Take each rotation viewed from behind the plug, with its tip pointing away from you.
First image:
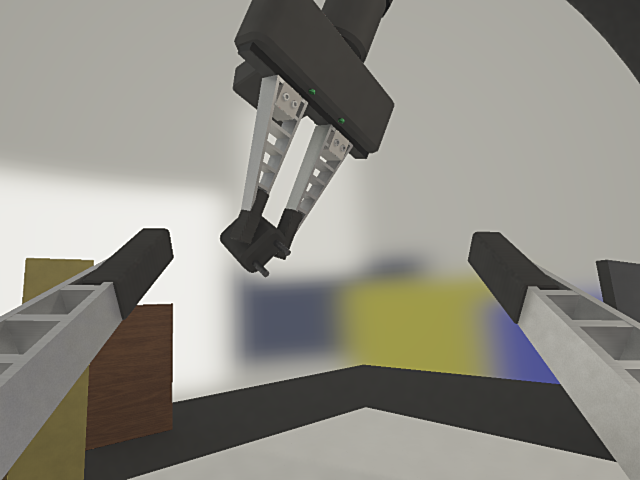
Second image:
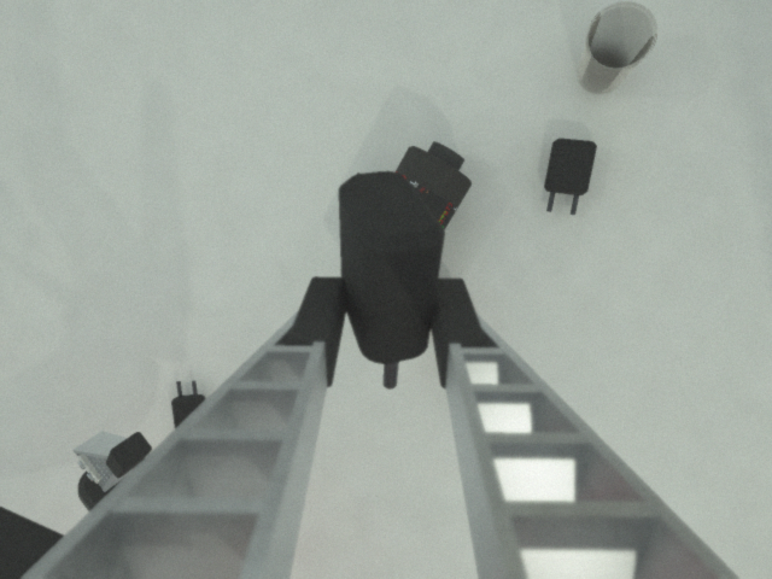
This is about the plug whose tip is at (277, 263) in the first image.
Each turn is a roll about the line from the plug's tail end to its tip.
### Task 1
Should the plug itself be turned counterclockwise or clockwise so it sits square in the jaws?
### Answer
Clockwise
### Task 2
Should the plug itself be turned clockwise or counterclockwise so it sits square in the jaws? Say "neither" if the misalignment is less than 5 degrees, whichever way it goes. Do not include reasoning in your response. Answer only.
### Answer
Clockwise
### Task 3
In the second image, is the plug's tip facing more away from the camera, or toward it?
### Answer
Away
